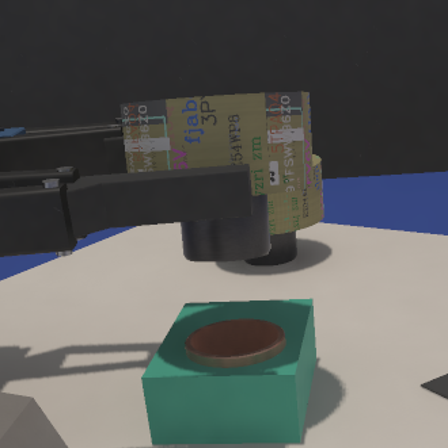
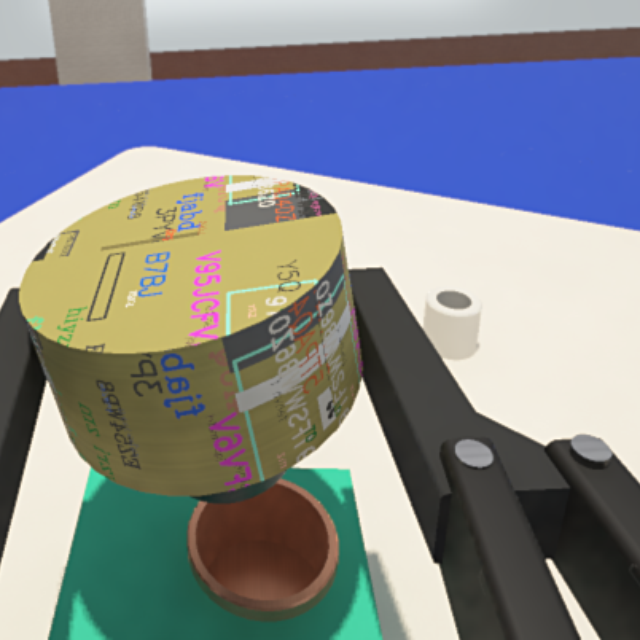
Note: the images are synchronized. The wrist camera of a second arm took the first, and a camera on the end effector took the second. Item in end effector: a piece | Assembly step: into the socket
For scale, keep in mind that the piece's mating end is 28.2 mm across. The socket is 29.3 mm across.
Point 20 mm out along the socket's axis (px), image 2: [260, 467]
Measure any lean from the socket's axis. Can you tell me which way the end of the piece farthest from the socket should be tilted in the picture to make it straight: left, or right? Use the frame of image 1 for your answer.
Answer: Left
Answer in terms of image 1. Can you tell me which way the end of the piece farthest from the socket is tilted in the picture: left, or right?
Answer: Right
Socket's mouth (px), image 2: [261, 535]
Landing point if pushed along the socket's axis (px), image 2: [232, 537]
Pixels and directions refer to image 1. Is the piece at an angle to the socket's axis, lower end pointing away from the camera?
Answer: No
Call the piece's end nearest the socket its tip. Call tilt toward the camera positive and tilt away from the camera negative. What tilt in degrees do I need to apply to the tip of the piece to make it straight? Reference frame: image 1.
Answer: -9°
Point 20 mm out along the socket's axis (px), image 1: [228, 279]
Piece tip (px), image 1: [227, 255]
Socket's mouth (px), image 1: [234, 337]
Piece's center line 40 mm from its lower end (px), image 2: [187, 285]
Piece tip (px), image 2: [229, 448]
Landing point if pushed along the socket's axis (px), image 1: [235, 329]
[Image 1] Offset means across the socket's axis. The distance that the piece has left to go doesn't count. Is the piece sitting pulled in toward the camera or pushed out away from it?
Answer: Pushed out away from the camera, 6 mm.
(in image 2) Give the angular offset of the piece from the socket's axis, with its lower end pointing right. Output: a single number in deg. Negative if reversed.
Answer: 9
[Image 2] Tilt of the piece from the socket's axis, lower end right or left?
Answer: Right
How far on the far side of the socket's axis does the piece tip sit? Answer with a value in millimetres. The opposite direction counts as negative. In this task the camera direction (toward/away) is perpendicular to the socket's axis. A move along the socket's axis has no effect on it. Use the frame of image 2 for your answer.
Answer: -1
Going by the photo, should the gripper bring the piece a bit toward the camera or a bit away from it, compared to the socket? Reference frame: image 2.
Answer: A bit away from the camera, 1 mm.
